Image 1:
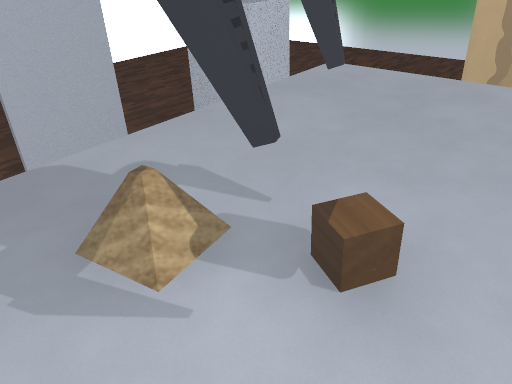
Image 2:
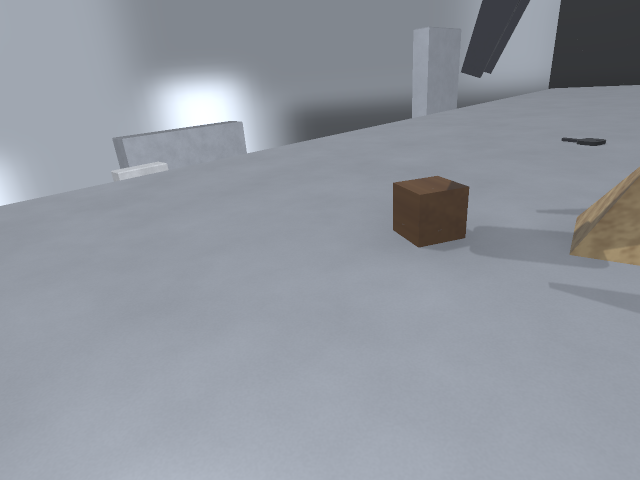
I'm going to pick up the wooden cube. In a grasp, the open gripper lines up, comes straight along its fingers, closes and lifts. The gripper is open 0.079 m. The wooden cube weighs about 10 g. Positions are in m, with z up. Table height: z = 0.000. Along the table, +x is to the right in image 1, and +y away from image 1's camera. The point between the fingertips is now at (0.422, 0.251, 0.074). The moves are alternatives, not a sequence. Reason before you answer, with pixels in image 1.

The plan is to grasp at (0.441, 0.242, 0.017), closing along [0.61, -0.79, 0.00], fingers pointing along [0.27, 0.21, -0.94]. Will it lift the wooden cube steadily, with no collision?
Open fingertips: (289, 205) and (453, 301)
Their height above the table: 0.017 m
Way in: clear.
The fingers overlap it by 0.011 m from their tips.
Width at the pads: 0.027 m
Once gripped, the pads press on it about 5° from head-on.
Weight: about 10 g
Center of mass: (353, 240)
The pads can hold that.
Answer: Yes

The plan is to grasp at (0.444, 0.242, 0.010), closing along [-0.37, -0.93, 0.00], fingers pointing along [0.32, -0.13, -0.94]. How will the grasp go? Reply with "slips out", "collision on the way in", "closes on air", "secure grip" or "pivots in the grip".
Open fingertips: (342, 331) and (377, 207)
Their height above the table: 0.010 m
Way in: clear.
The fingers overlap it by 0.018 m from their tips.
Width at the pads: 0.035 m
Once gripped, the pads press on it head-on.
Weight: about 10 g
Center of mass: (353, 240)
The pads can hold that.
Answer: secure grip

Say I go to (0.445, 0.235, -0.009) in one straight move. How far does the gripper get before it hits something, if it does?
Path of the gripper's tip: (309, 95) to (365, 306)
Height above the table: 0.074 m to -0.009 m
After 0.077 m, a finger hits the table at (368, 227).
Answer: About 0.077 m

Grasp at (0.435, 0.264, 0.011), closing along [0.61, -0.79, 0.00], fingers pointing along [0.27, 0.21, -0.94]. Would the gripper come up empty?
Open fingertips: (274, 192) and (409, 270)
Their height above the table: 0.011 m
Way in: clear.
The fingers overlap it by 0.017 m from their tips.
Width at the pads: 0.025 m
Once gripped, the pads press on it head-on.
Weight: about 10 g
Center of mass: (353, 240)
The pads can hold that.
Answer: No

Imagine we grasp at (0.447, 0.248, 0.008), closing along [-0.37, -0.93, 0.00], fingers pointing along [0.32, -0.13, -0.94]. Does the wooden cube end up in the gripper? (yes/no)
Open fingertips: (347, 320) and (380, 203)
Their height above the table: 0.008 m
Way in: clear.
The fingers overlap it by 0.020 m from their tips.
Width at the pads: 0.035 m
Once gripped, the pads press on it head-on.
Weight: about 10 g
Center of mass: (353, 240)
The pads can hold that.
Answer: yes
